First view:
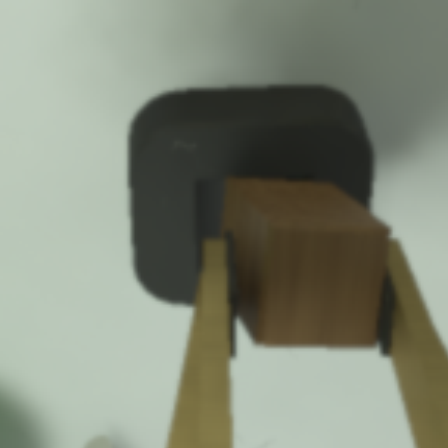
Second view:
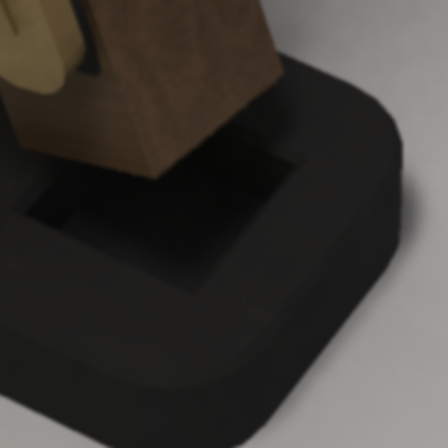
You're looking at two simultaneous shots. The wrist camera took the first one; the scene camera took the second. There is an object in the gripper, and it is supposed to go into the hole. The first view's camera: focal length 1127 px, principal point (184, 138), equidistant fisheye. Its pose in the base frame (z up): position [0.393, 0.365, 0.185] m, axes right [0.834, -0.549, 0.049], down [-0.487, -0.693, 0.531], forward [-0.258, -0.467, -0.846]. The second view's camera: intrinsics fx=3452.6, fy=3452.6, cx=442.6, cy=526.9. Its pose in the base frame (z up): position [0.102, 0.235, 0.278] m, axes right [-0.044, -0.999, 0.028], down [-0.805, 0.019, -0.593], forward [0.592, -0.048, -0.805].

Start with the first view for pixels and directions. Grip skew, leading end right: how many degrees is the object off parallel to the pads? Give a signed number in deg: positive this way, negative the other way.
-9
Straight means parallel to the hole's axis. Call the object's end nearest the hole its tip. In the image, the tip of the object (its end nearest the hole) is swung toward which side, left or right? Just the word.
left
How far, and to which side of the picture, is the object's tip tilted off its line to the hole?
10° to the left
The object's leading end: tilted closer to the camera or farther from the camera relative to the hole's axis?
Farther
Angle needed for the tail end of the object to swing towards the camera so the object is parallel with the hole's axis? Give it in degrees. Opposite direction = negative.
-22
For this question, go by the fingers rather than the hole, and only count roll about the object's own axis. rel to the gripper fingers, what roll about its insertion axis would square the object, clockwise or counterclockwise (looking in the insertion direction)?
counterclockwise
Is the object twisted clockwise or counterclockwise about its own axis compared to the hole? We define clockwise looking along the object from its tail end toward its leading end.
Clockwise
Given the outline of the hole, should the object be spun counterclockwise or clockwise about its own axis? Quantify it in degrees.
8° counterclockwise
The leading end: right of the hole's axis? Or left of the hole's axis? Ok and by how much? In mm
3 mm right
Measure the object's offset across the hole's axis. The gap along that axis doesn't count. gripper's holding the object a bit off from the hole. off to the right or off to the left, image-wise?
to the right
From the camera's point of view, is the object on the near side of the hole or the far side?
The near side.
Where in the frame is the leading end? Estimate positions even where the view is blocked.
(272, 232)
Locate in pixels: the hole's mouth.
(253, 225)
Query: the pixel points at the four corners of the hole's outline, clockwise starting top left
(199, 183), (308, 179), (303, 264), (200, 269)
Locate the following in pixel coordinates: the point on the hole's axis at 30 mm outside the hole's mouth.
(270, 331)
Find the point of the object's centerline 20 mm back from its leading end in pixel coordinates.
(298, 260)
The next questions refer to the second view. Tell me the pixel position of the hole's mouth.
(160, 182)
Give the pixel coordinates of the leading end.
(154, 117)
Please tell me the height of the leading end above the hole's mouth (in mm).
6
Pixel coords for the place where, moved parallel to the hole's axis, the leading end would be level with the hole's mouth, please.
(156, 154)
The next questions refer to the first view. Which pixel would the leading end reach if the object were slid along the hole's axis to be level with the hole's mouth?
(269, 214)
